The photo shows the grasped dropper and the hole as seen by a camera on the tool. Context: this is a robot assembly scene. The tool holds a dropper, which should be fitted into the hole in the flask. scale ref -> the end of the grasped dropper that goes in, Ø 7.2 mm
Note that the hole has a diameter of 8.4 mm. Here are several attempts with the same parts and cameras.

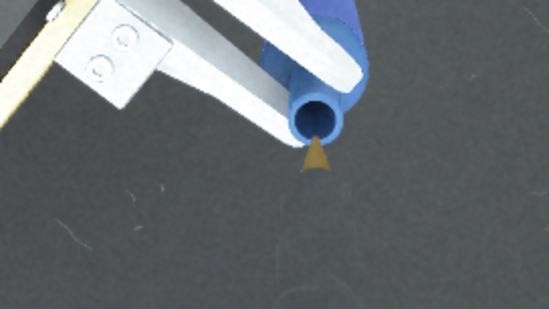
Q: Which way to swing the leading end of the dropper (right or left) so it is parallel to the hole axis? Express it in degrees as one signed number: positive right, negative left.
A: 0
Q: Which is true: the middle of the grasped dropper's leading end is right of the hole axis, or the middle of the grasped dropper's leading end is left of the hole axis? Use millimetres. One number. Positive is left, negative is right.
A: 0.0
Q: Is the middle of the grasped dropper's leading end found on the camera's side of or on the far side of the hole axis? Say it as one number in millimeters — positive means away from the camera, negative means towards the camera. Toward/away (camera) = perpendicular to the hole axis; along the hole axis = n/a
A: 0.0
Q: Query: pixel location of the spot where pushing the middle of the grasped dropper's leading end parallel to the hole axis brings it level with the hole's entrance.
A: [315, 120]

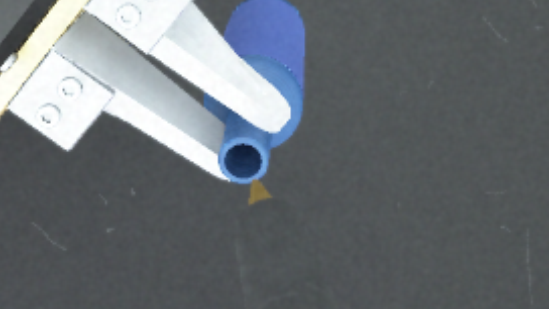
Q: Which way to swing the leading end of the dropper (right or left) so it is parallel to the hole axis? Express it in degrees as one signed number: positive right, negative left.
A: 7
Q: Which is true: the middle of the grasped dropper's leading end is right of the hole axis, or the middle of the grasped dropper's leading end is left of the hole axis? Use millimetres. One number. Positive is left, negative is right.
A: -3.1
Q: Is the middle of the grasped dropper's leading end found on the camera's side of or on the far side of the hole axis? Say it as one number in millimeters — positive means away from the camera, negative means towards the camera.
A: -9.3
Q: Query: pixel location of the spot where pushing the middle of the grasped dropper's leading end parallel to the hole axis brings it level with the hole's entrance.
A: [263, 124]

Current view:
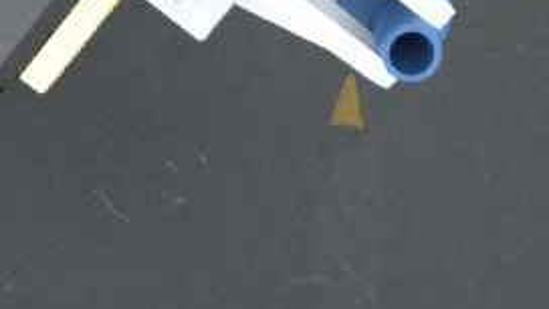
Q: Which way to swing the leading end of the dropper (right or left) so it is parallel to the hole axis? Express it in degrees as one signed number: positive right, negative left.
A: -8
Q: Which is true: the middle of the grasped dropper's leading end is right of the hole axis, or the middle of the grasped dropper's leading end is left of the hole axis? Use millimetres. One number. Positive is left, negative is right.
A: 12.0
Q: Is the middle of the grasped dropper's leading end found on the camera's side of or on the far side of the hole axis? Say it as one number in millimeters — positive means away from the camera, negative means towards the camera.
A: 0.8
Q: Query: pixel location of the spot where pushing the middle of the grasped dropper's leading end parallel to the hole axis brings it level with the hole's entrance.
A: [350, 74]

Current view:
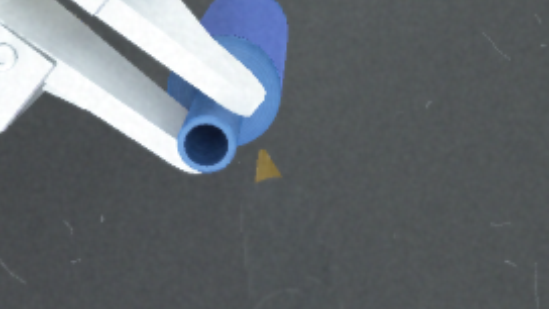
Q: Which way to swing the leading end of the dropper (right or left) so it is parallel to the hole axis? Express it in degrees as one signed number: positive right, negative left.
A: 7
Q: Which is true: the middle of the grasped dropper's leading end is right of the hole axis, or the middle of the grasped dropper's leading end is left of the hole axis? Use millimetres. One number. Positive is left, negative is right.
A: -10.6
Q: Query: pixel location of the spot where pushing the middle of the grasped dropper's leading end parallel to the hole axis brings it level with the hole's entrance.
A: [262, 150]

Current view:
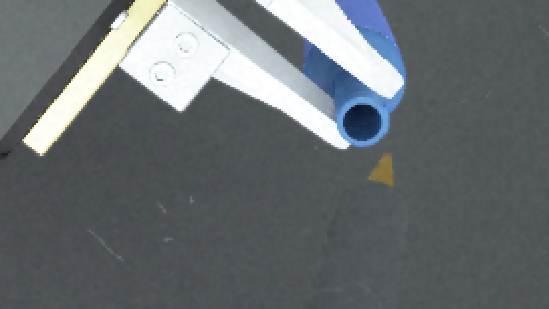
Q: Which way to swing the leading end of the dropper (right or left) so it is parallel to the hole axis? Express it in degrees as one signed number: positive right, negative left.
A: -10
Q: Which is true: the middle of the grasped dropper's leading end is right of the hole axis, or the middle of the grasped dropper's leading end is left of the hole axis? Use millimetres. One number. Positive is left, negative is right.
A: -3.3
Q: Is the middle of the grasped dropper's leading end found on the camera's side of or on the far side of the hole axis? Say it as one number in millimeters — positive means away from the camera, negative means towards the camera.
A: -0.1
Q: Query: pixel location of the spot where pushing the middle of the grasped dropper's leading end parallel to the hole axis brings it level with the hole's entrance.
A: [377, 119]

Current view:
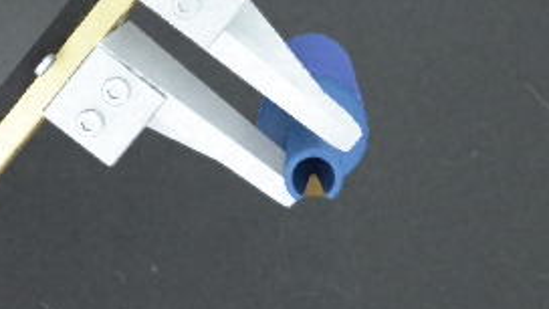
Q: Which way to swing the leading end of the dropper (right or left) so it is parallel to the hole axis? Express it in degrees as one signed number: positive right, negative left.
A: 0
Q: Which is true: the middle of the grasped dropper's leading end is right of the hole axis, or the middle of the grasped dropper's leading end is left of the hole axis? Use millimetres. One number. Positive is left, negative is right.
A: -0.1
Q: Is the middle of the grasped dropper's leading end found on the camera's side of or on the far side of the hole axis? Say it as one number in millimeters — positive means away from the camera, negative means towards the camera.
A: -0.5
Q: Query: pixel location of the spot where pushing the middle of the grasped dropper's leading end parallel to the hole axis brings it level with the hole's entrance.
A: [313, 175]

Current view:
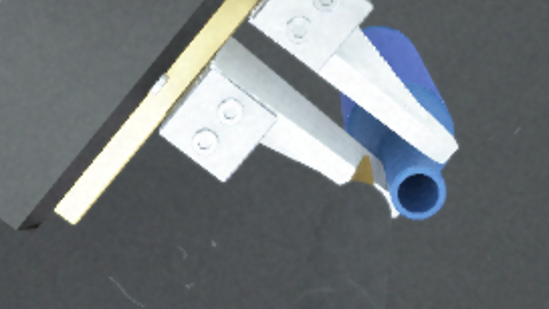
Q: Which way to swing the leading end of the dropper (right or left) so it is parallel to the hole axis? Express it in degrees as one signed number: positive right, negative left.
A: -7
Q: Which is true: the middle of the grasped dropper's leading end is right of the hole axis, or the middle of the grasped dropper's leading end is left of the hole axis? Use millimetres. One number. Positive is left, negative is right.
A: 8.1
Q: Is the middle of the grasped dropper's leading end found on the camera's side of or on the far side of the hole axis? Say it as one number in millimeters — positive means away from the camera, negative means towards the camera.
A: -12.9
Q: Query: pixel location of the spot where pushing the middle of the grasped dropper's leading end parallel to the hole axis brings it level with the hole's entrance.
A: [363, 143]

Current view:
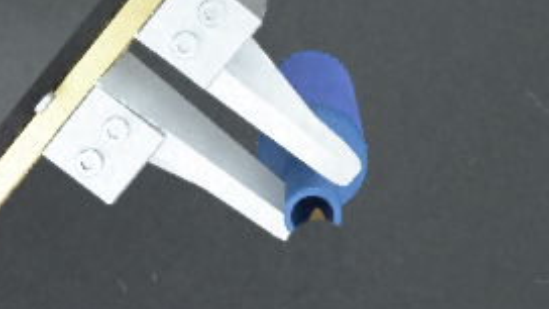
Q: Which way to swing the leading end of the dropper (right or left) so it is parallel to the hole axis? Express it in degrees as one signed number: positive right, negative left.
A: 0
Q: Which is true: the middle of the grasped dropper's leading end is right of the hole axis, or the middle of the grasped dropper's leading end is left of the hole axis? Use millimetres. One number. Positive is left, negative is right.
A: -1.0
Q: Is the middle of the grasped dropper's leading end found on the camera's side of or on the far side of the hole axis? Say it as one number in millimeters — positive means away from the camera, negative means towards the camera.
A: -1.6
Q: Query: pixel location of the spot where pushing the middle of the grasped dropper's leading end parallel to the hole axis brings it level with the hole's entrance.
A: [317, 208]
